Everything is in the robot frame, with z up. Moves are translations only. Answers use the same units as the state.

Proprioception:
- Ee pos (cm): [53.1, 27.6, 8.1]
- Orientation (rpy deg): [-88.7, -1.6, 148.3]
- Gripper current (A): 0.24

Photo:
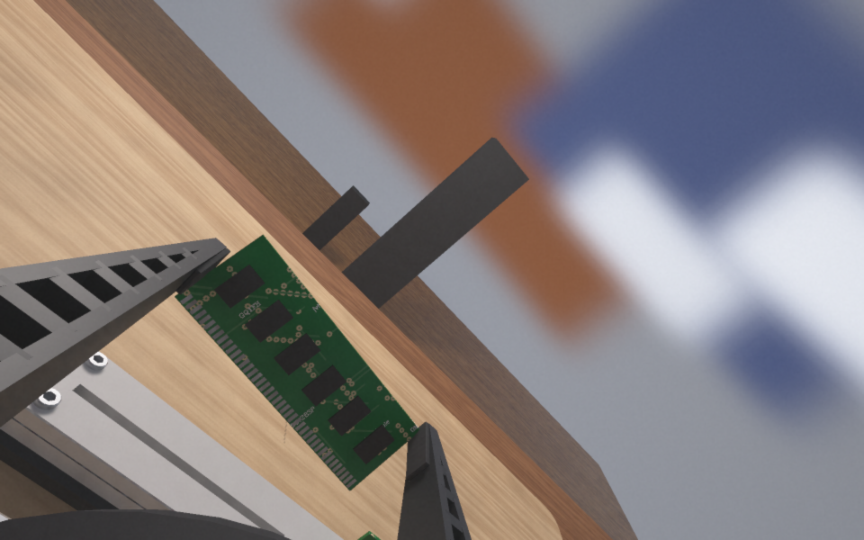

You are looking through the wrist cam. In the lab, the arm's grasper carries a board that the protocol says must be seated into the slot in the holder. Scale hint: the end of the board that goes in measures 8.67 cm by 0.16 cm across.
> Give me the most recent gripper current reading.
0.24 A
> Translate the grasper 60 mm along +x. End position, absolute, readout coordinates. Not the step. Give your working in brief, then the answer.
Now at [53.1, 27.6, 8.1]
Move by [6.0, 0.0, 0.0]
x: 53.1 + 6.0 = 59.1
y: 27.6 + 0.0 = 27.6
z: 8.1 + 0.0 = 8.1
Answer: [59.1, 27.6, 8.1]
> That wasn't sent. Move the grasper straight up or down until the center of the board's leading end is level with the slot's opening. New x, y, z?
[53.1, 27.6, 3.8]
